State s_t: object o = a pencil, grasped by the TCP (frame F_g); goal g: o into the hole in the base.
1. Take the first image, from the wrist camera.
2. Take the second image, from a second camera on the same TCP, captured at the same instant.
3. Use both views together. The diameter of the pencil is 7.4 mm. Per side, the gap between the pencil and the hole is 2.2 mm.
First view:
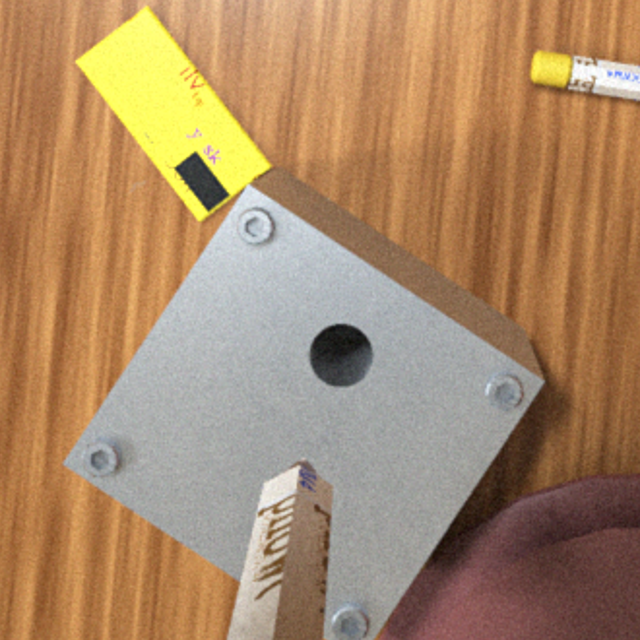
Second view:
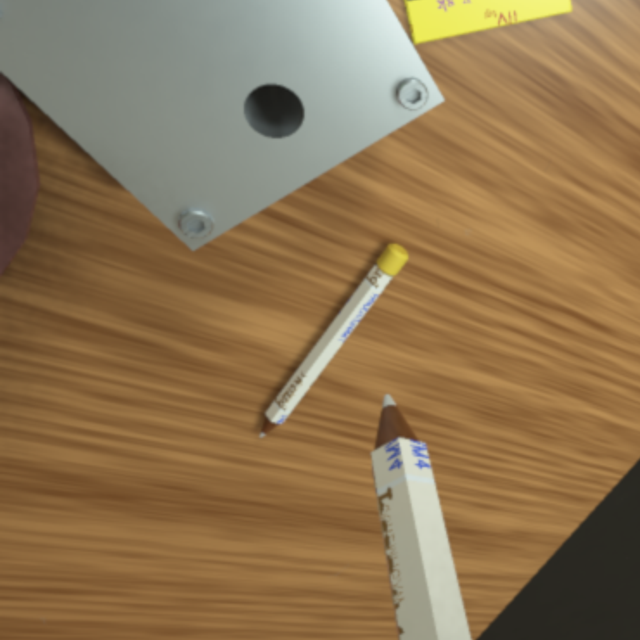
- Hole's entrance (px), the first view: (341, 355)
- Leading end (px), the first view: (303, 461)
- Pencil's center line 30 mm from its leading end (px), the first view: (280, 621)
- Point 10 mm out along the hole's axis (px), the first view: (336, 371)
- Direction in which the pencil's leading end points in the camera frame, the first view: [-0.07, 0.00, 1.00]
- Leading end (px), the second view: (387, 396)
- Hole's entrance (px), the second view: (274, 111)
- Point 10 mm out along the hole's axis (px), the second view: (277, 130)
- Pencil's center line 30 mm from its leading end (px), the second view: (428, 612)
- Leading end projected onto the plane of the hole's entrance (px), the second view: (323, 145)
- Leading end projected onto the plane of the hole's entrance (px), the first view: (358, 292)
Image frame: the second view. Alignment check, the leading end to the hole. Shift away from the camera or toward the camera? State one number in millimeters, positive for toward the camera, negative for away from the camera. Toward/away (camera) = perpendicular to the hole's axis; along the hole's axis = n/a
+8.8
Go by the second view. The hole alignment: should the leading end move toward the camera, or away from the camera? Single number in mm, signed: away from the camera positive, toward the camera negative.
-8.8
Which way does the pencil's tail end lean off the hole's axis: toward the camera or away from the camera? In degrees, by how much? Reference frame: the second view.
Away, 3°
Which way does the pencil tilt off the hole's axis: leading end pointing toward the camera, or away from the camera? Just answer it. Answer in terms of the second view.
Toward
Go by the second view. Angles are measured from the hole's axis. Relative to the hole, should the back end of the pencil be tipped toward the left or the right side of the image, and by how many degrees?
Toward the right side, 2 degrees
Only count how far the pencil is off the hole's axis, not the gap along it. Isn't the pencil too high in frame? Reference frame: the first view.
Yes
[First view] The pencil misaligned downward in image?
No
